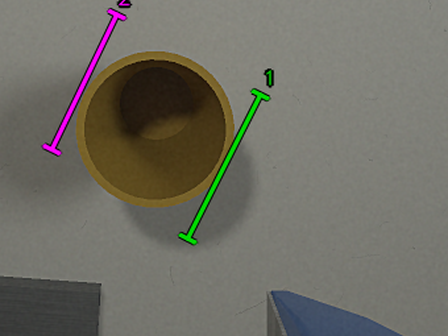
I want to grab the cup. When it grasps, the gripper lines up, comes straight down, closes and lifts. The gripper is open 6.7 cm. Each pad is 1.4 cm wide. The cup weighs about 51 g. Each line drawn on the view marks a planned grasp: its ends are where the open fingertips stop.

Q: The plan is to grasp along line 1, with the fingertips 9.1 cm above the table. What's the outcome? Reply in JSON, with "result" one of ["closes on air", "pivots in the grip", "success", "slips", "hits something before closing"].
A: {"result": "closes on air"}
